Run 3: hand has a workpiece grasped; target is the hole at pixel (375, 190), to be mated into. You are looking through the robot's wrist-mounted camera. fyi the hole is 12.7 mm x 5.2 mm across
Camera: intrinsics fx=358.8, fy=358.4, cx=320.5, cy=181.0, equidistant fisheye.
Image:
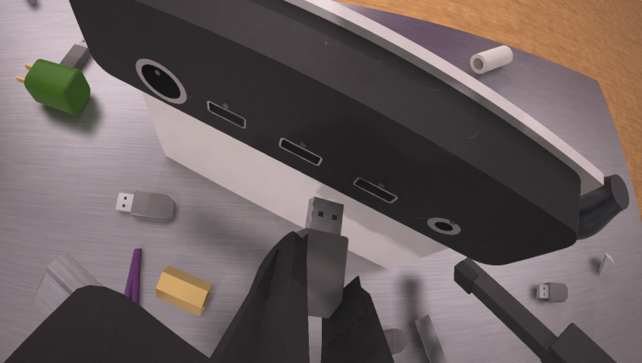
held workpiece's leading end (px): [326, 201]
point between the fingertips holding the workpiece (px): [315, 272]
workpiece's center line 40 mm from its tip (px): [312, 315]
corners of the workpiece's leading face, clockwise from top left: [308, 199], [314, 195], [344, 204], [338, 207]
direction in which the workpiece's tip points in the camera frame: [0.12, -0.92, 0.37]
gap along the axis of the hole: 2 mm
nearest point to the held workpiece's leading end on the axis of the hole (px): [373, 195]
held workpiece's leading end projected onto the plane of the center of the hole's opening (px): [328, 197]
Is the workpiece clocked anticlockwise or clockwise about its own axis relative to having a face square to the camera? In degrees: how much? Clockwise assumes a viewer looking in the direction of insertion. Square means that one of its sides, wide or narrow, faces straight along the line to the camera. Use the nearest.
clockwise, 25°
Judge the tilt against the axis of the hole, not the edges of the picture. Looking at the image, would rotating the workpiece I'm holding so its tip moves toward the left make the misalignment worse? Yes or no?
Yes
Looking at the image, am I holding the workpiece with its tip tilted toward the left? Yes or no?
Yes
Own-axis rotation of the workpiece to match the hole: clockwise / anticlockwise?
anticlockwise
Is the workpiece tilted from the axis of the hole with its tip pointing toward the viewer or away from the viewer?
toward
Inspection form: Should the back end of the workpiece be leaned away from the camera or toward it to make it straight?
The back end should be leaned 3° toward the camera.
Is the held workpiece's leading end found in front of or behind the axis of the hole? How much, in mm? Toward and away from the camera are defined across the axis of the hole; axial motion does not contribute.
behind, 20 mm
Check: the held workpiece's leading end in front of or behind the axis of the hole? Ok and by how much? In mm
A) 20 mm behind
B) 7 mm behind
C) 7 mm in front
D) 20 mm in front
A
